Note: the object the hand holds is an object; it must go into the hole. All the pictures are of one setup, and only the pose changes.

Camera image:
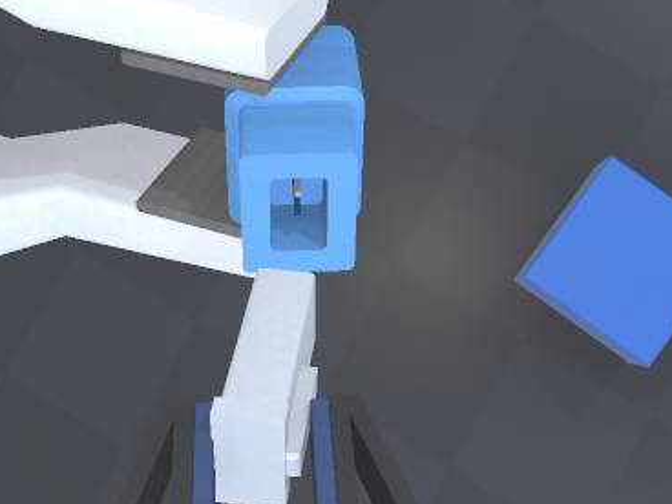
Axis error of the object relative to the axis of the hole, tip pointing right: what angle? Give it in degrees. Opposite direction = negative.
11
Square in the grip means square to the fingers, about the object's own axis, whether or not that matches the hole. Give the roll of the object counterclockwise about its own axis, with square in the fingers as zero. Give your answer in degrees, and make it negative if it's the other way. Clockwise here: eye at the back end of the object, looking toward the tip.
0
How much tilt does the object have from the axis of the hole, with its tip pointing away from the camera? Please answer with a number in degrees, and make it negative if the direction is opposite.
2

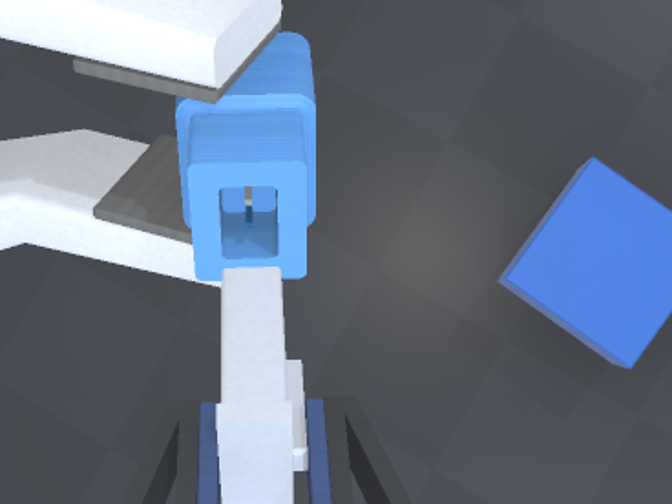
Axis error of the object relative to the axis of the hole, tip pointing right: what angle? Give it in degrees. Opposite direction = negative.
0
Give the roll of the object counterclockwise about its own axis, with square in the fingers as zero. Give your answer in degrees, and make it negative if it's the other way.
0
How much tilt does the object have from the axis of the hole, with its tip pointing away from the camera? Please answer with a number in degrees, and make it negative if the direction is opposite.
0

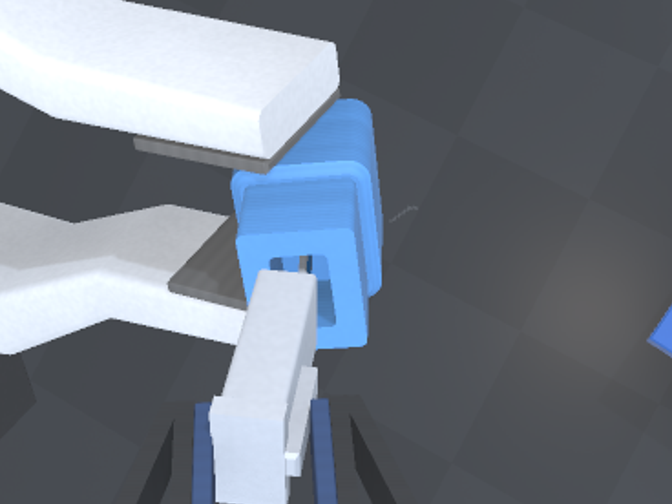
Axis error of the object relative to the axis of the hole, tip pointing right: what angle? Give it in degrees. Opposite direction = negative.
6
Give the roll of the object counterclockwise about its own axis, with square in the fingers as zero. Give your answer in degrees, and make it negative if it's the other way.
1
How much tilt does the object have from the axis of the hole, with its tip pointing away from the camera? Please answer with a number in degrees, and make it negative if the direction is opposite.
-1
